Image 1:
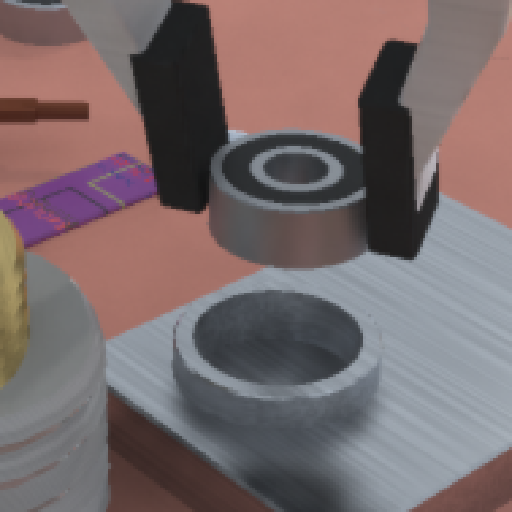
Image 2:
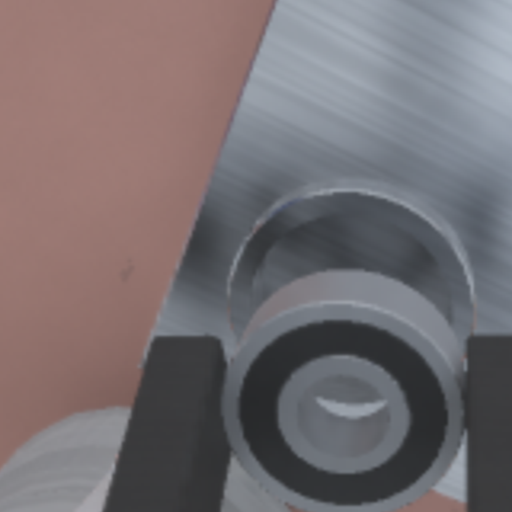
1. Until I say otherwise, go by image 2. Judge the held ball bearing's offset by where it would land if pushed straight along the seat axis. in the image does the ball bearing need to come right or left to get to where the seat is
left
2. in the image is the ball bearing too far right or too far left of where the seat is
too far right
